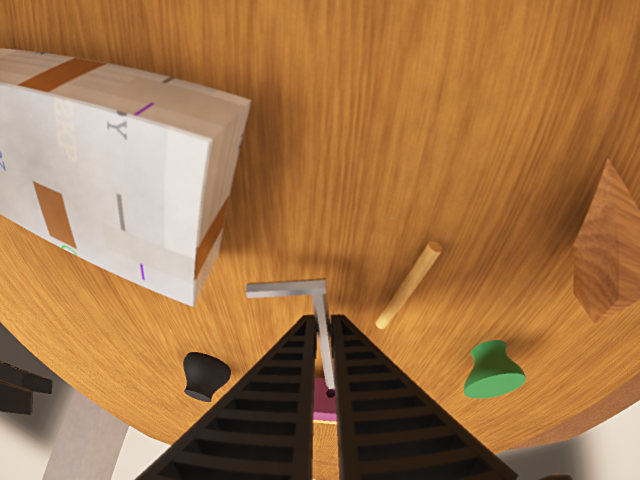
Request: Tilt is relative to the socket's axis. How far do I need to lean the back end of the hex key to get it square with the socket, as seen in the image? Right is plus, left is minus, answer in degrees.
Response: -3°
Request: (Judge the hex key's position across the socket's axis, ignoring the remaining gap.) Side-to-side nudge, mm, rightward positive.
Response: -1.7 mm
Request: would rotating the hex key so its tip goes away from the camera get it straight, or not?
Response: yes
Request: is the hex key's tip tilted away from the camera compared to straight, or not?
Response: no
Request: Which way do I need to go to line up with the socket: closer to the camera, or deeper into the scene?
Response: Deeper into the scene.
